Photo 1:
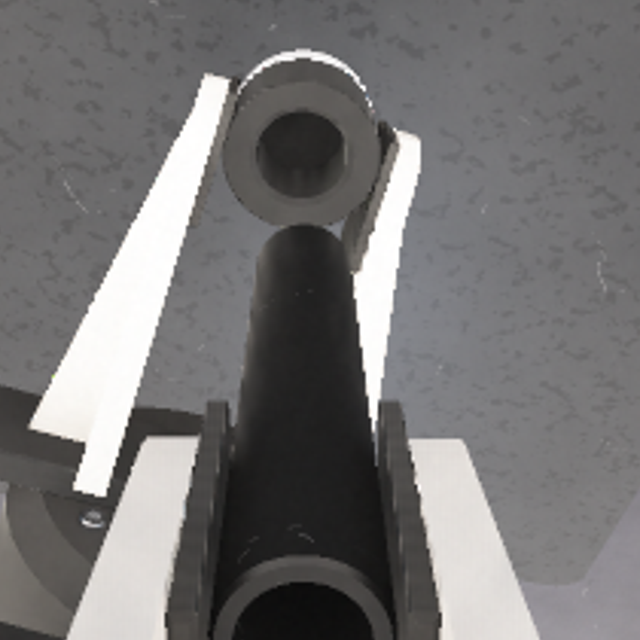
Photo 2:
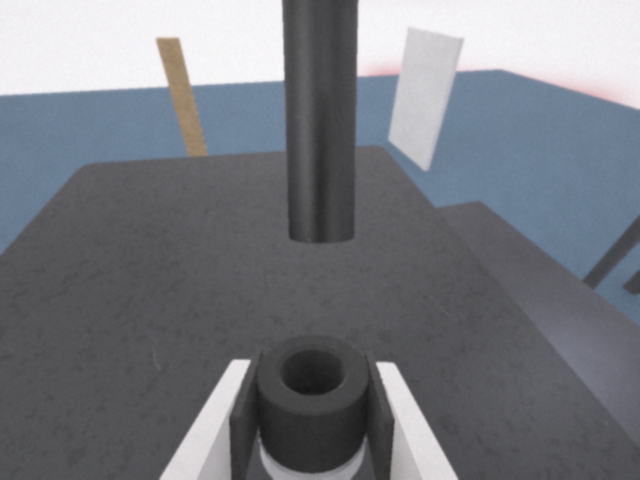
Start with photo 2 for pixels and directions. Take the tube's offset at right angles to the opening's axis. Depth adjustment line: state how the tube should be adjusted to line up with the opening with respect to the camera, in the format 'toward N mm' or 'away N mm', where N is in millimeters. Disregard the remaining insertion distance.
away 3.6 mm

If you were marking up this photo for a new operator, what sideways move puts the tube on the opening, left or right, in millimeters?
Left, 1.7 mm

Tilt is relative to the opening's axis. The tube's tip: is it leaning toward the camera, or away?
toward

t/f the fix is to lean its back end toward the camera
true

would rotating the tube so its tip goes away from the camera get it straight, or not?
yes
